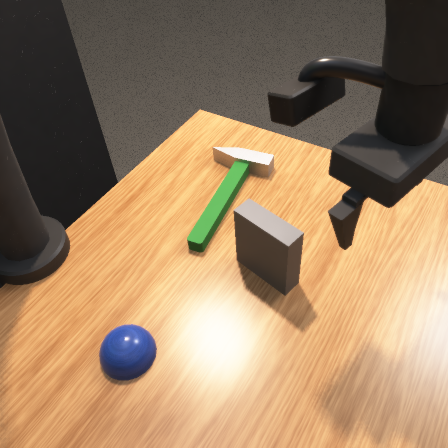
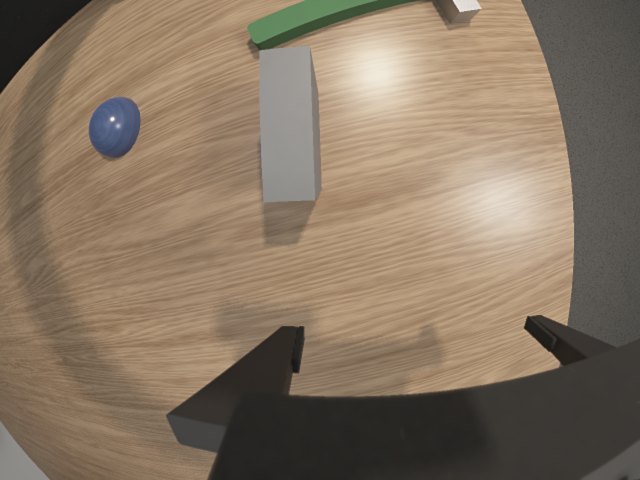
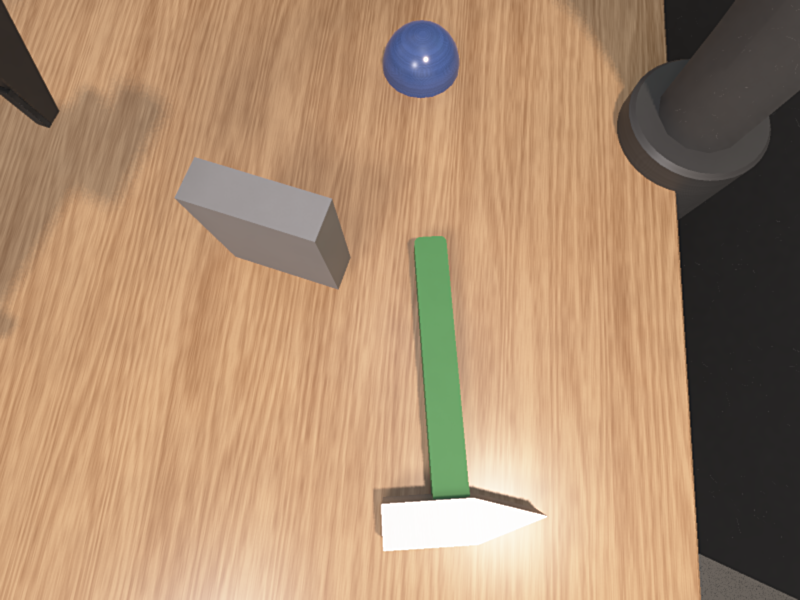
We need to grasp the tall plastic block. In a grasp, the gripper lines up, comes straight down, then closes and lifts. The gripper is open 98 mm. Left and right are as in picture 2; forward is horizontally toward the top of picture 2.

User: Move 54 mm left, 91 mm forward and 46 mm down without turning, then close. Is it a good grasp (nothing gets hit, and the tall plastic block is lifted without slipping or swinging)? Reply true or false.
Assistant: true

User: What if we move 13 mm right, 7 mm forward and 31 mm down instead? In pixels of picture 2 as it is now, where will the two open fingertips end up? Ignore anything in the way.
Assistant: (337, 286) and (515, 282)

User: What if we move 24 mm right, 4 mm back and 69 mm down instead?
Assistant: (354, 279) and (494, 277)

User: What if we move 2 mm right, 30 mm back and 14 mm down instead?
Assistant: (313, 369) and (498, 357)

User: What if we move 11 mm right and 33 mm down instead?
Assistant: (334, 297) and (508, 292)
